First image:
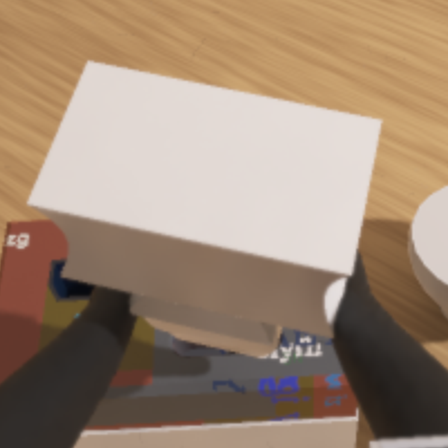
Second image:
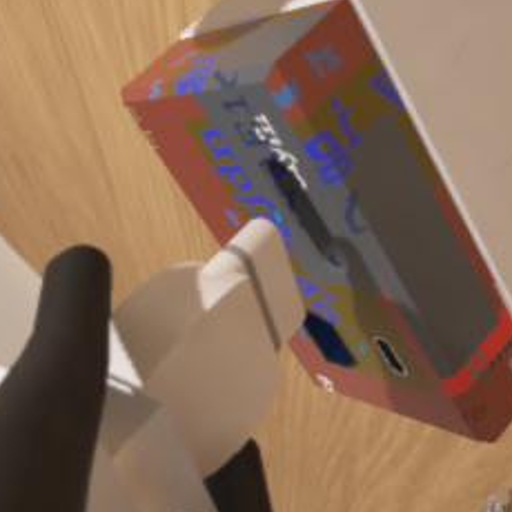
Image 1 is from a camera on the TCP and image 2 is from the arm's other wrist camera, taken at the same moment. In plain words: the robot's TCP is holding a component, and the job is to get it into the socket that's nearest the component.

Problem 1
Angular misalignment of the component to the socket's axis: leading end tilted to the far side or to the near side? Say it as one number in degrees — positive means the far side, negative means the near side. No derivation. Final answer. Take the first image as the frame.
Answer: 9

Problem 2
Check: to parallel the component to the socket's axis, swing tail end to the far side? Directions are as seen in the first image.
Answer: yes

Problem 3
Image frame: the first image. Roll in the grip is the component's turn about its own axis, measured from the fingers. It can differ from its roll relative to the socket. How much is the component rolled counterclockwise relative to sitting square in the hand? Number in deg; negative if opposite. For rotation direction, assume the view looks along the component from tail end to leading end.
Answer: -16

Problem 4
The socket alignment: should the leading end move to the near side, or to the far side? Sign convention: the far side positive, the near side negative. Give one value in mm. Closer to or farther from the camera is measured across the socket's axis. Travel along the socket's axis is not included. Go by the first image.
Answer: 6.3

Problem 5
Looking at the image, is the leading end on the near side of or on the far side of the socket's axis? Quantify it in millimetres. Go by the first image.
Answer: 6.3 mm to the near side

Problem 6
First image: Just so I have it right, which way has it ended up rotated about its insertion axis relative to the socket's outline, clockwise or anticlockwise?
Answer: Clockwise

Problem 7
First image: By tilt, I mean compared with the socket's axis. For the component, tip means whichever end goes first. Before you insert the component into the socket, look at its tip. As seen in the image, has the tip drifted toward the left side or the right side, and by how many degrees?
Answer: The left side, 2 degrees

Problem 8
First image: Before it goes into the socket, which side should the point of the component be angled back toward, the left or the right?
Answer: It should be angled back toward the right.
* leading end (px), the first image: (221, 336)
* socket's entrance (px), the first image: (225, 338)
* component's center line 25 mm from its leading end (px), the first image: (218, 288)
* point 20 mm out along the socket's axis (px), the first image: (218, 291)
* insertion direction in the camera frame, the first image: [0.04, 0.62, 0.79]
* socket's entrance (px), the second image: (305, 217)
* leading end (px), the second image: (280, 271)
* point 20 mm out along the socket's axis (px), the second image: (226, 297)
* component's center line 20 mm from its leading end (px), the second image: (202, 355)
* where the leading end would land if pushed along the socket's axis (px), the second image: (330, 219)
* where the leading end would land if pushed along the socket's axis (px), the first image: (226, 364)
